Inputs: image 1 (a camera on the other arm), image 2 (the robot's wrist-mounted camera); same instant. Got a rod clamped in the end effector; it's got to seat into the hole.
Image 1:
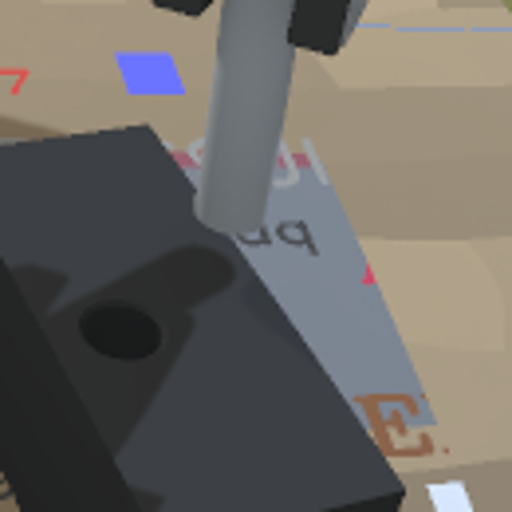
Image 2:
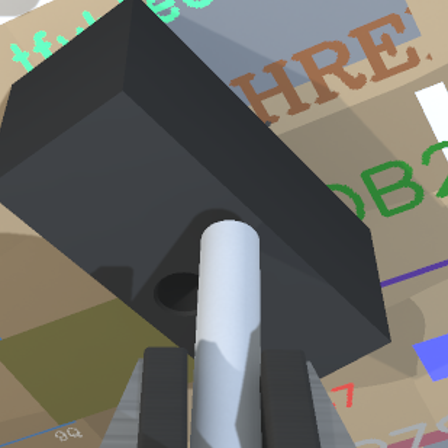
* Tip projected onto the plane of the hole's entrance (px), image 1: (221, 255)
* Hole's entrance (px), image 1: (123, 329)

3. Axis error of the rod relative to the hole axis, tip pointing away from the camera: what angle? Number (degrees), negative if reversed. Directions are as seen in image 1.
+1

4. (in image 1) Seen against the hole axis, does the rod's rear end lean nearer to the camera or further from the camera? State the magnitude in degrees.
1° nearer
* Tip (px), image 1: (231, 211)
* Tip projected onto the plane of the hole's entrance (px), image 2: (229, 212)

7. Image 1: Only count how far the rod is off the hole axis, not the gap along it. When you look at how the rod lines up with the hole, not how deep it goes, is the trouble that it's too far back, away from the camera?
Yes

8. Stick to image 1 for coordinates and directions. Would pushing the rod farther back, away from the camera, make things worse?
Yes
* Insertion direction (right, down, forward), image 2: [0.01, -0.57, 0.82]
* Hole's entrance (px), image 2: (184, 294)
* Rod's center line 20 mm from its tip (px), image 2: (228, 320)
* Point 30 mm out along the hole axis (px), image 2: (181, 409)

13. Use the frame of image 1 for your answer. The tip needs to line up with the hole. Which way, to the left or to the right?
Left

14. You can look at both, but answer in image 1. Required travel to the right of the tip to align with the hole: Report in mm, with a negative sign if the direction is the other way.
-12.6
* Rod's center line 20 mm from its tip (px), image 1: (248, 103)

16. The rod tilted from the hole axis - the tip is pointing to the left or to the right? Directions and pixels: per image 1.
Right

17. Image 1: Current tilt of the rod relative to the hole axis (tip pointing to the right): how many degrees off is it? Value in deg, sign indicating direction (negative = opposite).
+2
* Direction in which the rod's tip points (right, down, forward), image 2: [0.05, -0.59, 0.81]
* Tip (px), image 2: (230, 241)

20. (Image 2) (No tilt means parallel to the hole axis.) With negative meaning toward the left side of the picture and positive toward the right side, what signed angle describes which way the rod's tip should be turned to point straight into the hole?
-2°

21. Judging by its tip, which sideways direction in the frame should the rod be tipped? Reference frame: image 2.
Left
